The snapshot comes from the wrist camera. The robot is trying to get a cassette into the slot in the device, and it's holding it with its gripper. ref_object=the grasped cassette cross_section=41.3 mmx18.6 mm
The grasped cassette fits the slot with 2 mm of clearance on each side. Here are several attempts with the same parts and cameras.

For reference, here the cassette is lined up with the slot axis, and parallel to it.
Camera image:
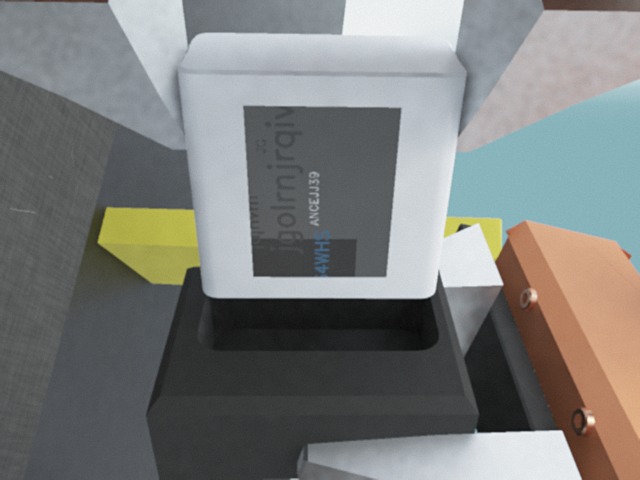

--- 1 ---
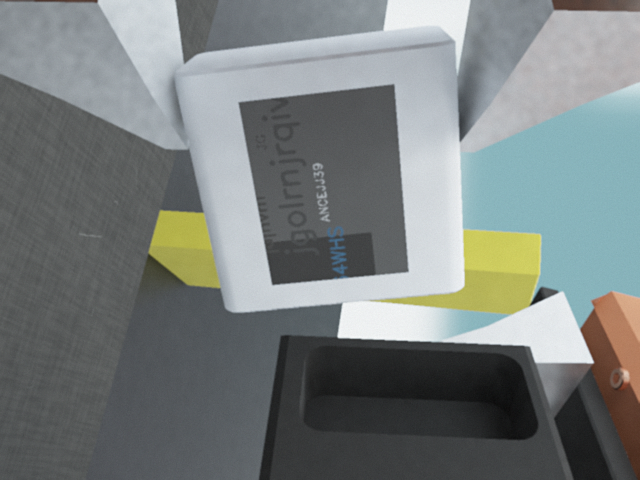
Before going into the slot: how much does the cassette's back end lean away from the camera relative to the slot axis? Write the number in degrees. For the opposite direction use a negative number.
7
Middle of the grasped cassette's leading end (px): (343, 277)
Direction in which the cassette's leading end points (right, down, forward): [0.12, 0.90, 0.42]

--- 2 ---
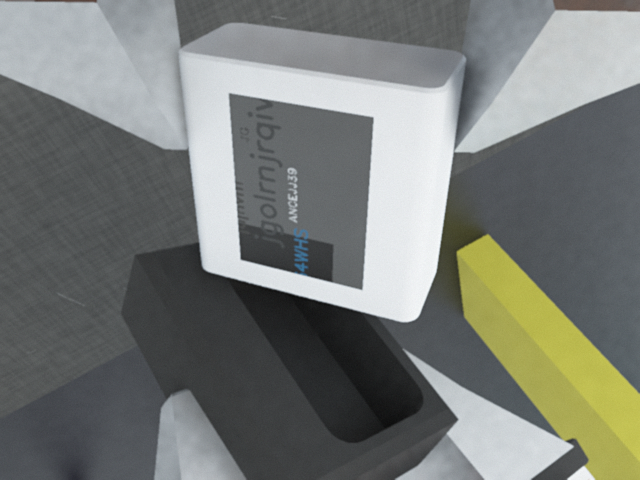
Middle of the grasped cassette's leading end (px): (319, 268)
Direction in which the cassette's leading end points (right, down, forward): [-0.02, 0.83, 0.55]
